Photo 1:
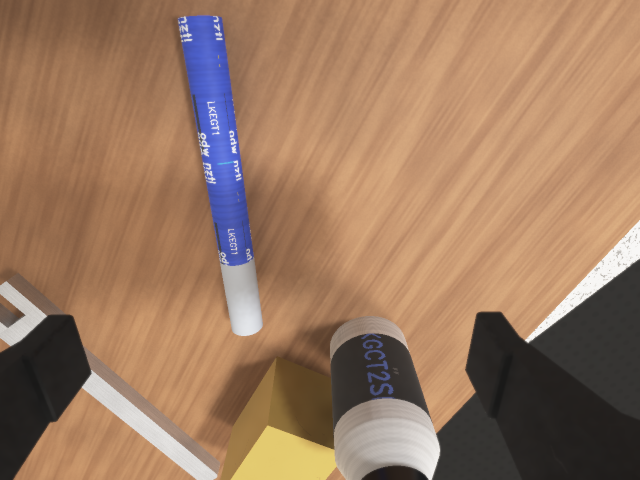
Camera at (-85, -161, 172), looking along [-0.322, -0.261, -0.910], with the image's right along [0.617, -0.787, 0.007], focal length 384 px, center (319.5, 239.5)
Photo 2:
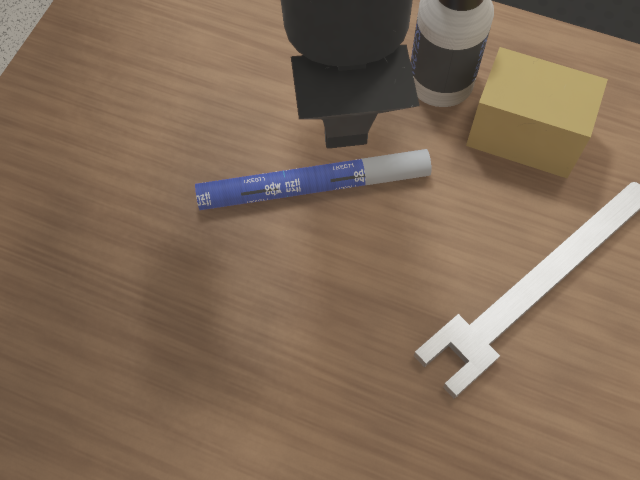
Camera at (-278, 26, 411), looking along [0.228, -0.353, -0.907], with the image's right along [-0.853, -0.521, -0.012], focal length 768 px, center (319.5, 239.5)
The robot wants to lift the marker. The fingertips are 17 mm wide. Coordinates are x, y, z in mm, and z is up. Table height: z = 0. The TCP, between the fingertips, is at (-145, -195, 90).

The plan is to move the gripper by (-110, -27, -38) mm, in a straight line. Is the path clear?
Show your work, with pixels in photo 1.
Path of the gripper's tip: (277, 343) to (196, 466)
Height above the table: 90 mm to 52 mm
After 58 mm, a finger hits the bottle at (383, 438).
Answer: No
